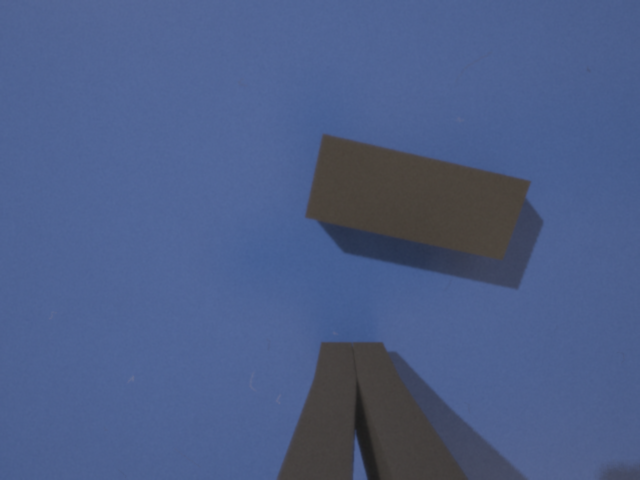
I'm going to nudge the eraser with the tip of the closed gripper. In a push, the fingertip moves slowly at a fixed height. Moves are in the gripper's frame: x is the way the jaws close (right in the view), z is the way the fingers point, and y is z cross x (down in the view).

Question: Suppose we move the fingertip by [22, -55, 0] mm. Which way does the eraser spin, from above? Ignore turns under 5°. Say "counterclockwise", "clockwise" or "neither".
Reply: counterclockwise

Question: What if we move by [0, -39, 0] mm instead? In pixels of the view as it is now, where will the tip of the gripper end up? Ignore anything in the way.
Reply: [354, 253]

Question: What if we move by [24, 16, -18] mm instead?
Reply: [435, 452]
